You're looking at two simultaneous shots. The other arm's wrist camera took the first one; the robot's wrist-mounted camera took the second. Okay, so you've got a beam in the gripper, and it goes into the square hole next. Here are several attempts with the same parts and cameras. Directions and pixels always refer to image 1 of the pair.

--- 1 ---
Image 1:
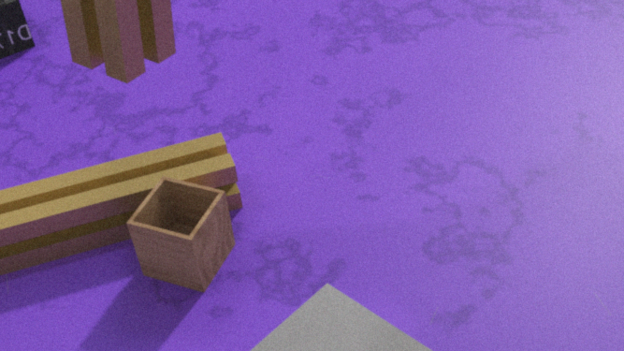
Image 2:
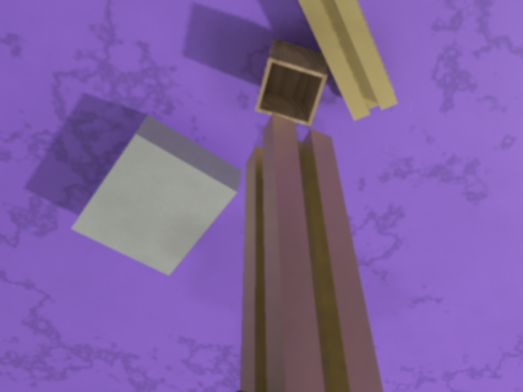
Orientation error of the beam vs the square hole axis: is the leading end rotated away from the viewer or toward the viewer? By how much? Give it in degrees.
Toward, 3 deg
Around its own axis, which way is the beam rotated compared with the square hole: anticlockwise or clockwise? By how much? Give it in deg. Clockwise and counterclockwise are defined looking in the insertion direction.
Clockwise, 10 deg
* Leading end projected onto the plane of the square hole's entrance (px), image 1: (164, 202)

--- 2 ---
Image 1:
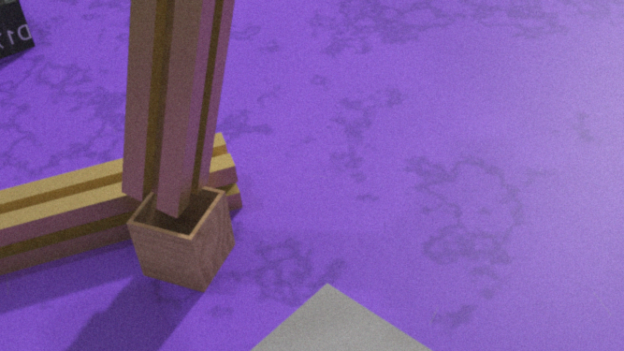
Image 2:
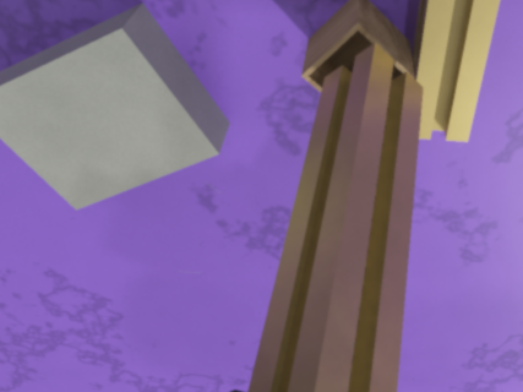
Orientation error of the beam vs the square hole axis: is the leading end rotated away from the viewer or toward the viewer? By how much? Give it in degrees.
Away, 5 deg
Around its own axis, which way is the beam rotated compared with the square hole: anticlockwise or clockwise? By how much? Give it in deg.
Clockwise, 1 deg
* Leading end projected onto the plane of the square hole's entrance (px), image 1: (168, 199)

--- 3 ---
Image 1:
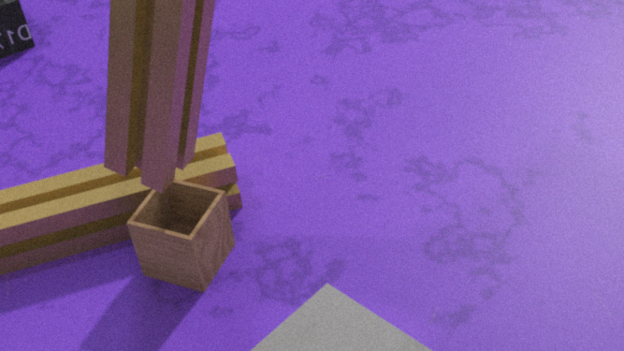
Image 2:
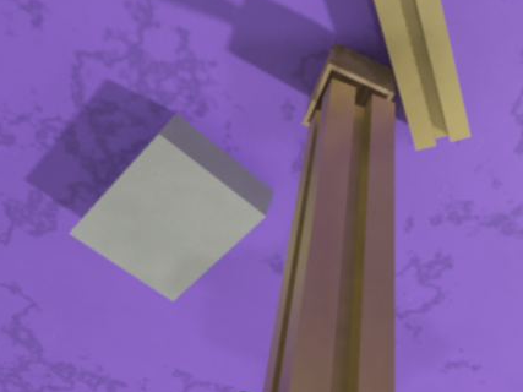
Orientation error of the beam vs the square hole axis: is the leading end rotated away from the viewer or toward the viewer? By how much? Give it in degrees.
Away, 5 deg
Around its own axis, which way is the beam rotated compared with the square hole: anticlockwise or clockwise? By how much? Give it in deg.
0 deg
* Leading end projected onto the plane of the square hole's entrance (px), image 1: (161, 203)

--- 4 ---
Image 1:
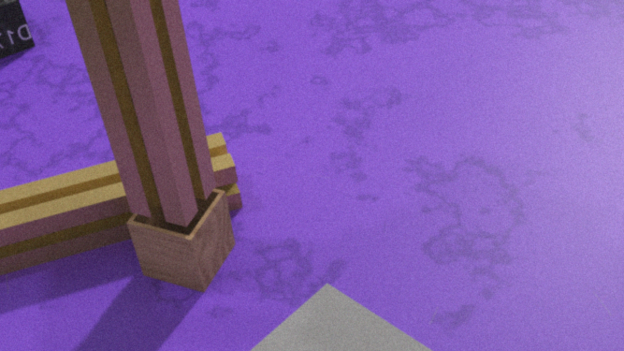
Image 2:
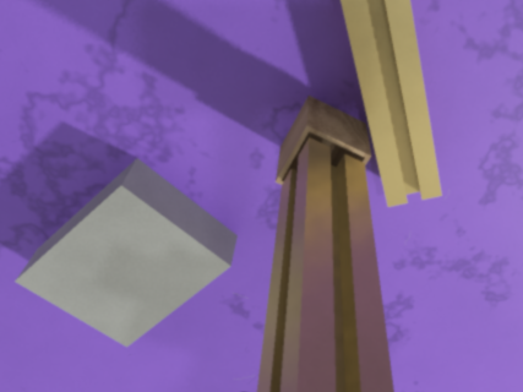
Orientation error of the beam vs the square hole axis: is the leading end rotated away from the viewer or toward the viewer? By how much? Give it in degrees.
0 deg
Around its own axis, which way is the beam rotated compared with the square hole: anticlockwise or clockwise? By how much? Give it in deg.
0 deg
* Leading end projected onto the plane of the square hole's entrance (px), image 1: (176, 206)

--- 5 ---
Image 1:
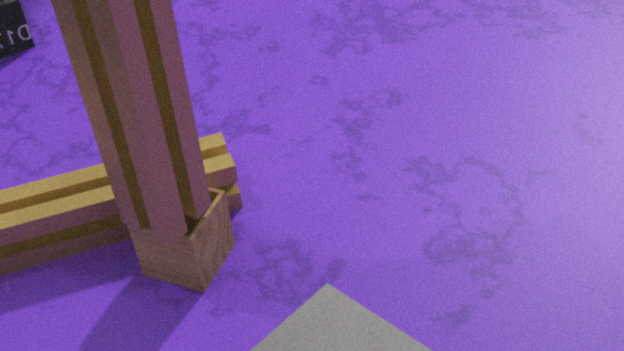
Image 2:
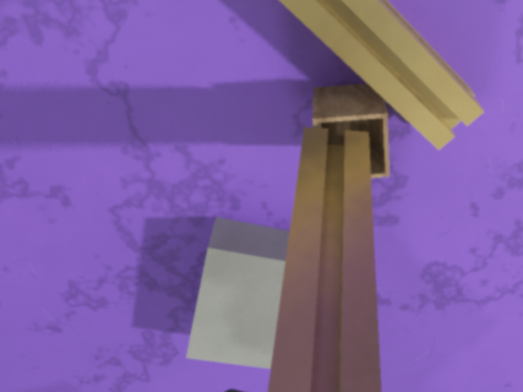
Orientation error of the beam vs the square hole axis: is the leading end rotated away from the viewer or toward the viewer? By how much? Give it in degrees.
Away, 4 deg
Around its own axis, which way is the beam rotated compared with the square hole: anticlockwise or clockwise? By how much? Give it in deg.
Clockwise, 9 deg
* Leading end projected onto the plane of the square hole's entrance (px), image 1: (169, 219)
